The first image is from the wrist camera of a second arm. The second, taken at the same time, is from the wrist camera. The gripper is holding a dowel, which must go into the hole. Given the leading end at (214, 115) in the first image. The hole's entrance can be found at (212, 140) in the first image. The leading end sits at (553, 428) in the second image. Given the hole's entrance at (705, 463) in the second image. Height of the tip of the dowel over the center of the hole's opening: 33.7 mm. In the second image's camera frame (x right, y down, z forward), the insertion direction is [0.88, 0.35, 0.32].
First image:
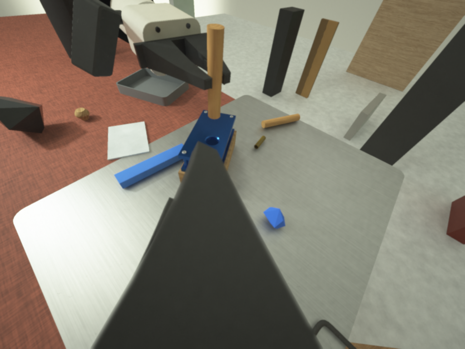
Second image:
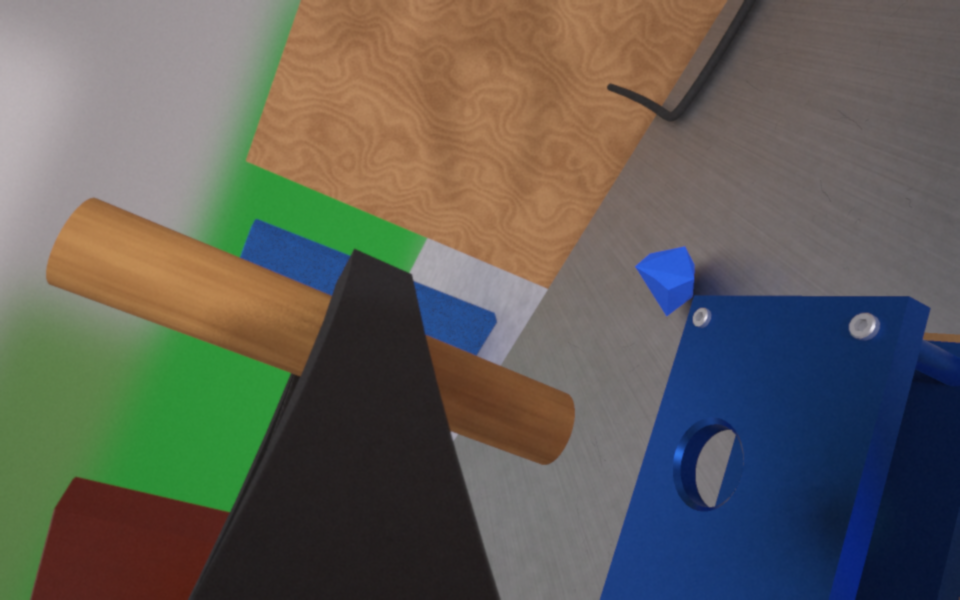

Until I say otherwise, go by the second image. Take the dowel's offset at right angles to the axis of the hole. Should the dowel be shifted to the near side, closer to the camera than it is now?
Yes

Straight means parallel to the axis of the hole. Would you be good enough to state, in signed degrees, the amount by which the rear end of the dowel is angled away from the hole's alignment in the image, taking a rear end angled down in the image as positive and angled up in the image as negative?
-2°

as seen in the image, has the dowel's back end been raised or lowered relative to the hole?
it's been raised.

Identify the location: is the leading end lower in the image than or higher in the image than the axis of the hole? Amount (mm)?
lower, 3 mm

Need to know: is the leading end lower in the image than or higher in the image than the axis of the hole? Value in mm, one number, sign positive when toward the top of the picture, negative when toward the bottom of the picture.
-3

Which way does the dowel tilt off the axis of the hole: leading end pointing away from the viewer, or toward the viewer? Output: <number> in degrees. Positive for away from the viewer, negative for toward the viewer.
-1
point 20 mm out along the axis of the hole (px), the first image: (212, 127)
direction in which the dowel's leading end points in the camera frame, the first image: [-0.08, 0.60, 0.80]
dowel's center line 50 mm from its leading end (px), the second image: (281, 322)
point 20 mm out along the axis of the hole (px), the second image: (624, 434)
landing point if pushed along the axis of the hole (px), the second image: (696, 476)
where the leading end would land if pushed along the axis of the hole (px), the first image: (214, 139)

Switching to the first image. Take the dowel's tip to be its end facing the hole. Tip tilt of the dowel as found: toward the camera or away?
As found, the tip is tilted 3° away from the camera.

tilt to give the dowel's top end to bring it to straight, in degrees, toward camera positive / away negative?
-3°
